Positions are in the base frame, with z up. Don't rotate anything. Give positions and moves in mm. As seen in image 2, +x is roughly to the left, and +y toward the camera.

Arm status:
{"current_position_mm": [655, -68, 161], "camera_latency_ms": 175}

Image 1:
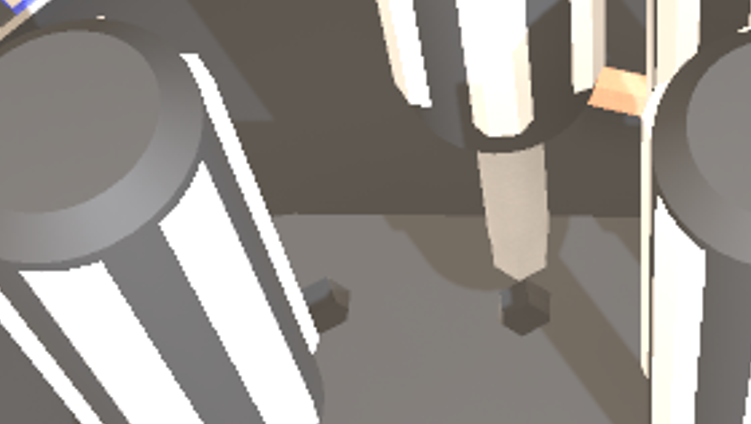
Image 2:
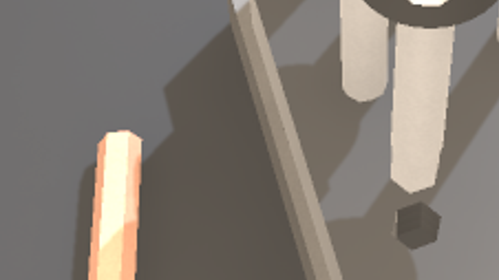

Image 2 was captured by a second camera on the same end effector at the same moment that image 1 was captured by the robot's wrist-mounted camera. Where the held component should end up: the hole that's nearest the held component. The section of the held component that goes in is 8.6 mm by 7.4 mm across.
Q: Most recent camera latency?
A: 175 ms
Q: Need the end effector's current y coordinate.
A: -68 mm
